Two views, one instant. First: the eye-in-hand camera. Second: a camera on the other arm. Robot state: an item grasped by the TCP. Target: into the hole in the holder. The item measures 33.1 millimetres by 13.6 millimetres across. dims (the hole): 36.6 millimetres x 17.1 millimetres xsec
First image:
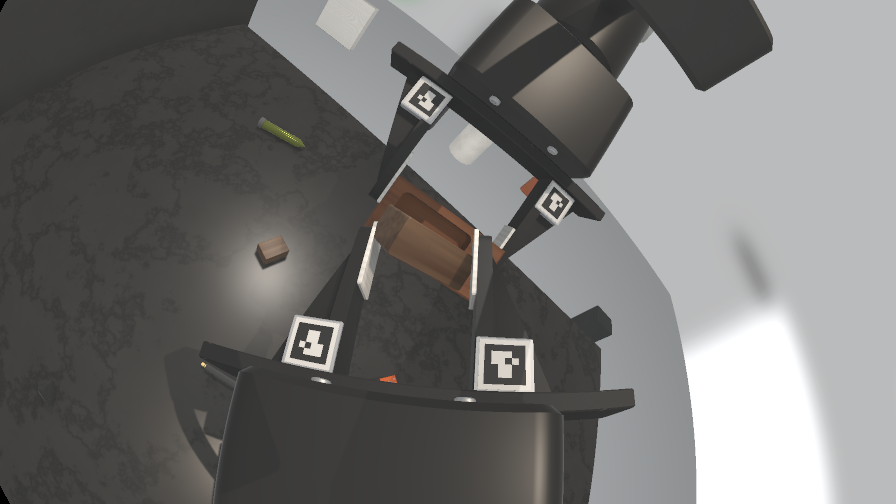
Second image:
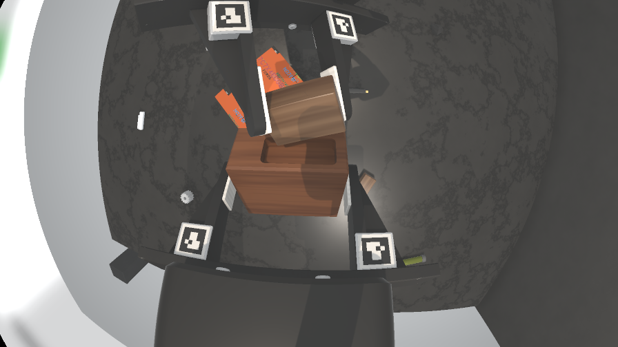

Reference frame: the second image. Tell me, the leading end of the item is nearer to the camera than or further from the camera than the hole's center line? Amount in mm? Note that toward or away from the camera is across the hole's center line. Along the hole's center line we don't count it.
further, 5.8 mm
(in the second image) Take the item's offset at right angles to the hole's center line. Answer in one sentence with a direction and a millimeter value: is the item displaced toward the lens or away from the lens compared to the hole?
It is displaced 5.8 mm away from the lens.
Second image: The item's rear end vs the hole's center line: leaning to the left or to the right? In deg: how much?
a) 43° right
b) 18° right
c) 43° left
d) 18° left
d
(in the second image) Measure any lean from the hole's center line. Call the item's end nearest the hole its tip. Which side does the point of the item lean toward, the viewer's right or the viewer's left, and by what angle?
The viewer's right, 18°
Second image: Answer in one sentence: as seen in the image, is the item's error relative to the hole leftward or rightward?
Its error is rightward.
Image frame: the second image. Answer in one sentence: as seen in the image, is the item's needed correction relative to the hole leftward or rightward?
Its needed correction is leftward.
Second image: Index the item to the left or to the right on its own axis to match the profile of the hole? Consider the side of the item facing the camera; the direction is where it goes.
left
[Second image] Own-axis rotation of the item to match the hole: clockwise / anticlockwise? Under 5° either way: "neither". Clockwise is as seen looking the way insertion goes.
neither
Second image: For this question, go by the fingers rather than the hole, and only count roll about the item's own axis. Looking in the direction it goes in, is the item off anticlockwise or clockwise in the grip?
clockwise
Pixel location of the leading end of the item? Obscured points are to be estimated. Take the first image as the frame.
[412, 238]
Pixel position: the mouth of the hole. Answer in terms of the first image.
[429, 230]
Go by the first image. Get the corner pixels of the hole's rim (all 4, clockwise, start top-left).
[405, 189], [473, 237], [451, 269], [382, 223]
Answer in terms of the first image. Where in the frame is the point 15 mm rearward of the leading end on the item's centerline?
[428, 250]
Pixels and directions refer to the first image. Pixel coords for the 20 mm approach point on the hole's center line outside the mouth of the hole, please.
[437, 237]
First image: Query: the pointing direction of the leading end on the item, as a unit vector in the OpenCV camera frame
[-0.48, -0.31, 0.82]
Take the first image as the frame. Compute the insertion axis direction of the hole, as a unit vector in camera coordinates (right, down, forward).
[-0.23, -0.18, 0.96]
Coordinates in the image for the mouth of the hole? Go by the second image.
[298, 149]
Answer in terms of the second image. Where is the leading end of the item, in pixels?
[310, 128]
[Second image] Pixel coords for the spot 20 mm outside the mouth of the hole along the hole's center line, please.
[297, 119]
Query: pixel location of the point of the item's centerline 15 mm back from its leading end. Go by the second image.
[300, 105]
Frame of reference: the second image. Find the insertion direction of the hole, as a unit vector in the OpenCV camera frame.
[-0.03, 0.57, 0.82]
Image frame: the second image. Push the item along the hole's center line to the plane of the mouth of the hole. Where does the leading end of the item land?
[310, 141]
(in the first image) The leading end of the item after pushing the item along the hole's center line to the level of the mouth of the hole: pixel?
[410, 235]
